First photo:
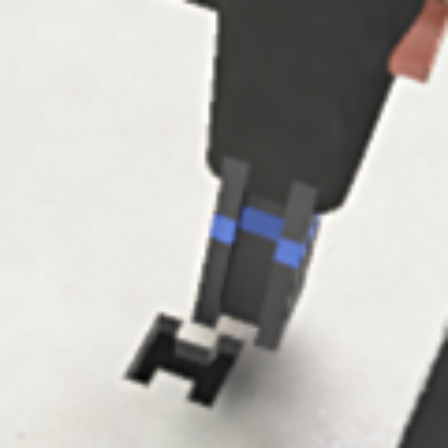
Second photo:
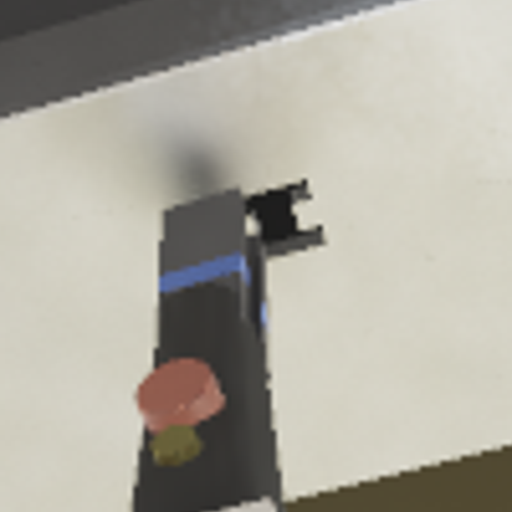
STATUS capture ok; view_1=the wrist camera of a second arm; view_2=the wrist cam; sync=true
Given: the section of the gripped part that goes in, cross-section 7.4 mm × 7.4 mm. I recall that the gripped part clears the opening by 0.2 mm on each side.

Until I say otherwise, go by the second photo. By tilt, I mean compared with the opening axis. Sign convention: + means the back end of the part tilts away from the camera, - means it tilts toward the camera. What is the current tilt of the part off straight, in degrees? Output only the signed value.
-4
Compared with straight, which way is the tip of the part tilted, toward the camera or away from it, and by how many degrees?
Away from the camera, 4°
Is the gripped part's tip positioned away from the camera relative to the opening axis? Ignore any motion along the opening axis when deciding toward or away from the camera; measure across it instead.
no
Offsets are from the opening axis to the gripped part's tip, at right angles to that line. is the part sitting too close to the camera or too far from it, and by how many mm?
too close to the camera, 2.2 mm
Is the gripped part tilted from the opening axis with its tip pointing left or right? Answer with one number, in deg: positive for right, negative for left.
3
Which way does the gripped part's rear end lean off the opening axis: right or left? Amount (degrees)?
left, 3 degrees
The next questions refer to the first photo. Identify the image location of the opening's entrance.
(184, 359)
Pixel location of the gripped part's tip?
(247, 308)
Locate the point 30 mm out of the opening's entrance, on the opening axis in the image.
(205, 86)
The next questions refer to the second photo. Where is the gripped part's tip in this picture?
(214, 228)
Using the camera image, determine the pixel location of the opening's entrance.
(276, 223)
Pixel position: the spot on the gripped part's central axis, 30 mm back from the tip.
(213, 447)
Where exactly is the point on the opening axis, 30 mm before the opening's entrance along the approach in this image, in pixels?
(303, 455)
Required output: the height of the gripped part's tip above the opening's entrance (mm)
2.6 mm
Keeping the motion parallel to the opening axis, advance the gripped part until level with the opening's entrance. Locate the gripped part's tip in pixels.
(212, 210)
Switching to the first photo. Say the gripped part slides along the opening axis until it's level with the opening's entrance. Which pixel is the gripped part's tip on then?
(244, 329)
